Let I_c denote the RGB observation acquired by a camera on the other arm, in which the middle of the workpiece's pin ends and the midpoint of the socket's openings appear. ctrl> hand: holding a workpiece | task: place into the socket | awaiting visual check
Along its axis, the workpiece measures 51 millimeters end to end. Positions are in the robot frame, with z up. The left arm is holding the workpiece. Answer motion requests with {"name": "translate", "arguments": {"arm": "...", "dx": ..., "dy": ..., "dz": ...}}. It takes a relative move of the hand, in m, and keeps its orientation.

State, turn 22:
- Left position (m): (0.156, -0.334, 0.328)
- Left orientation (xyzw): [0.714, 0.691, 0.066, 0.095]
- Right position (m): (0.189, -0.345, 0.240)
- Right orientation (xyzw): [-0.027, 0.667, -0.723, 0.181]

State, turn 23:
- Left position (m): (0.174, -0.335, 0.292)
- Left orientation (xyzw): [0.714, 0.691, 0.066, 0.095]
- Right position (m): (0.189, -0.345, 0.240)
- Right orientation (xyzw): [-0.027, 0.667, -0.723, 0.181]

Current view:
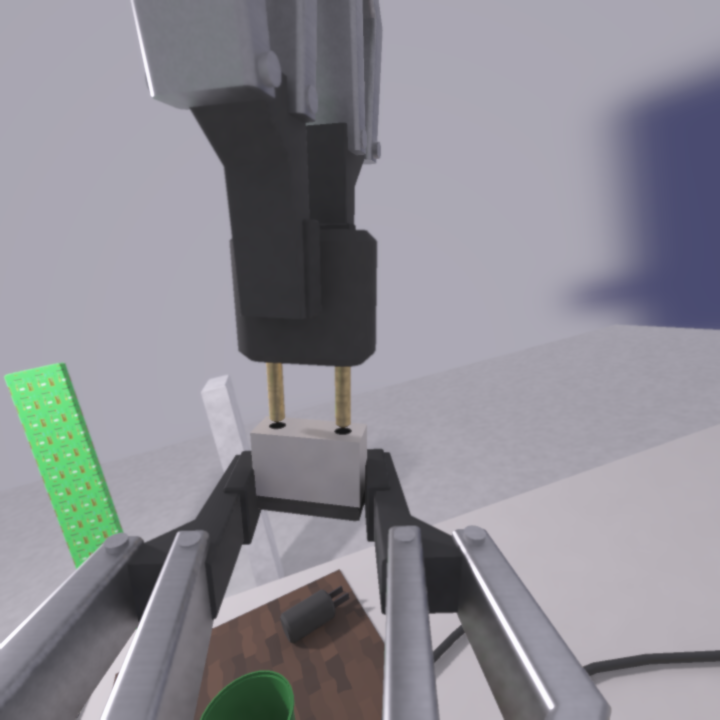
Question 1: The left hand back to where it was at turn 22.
{"name": "translate", "arguments": {"arm": "left", "dx": -0.018, "dy": 0.001, "dz": 0.036}}
